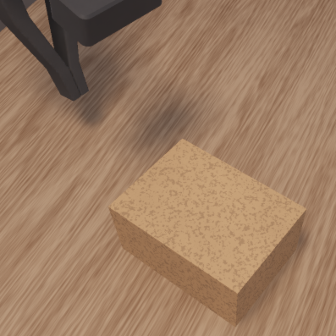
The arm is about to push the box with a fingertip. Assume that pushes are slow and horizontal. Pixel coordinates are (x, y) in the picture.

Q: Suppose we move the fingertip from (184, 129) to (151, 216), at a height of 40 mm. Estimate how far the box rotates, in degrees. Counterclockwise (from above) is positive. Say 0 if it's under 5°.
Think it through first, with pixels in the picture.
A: In the picture, it goes mostly down.
The center of mass is at (208, 229). Projected to the push's height, it's at (207, 221).
The push's line passes left of the center of mass.
Pushing down, left of the center of mass, turns it counterclockwise.
Answer: 30
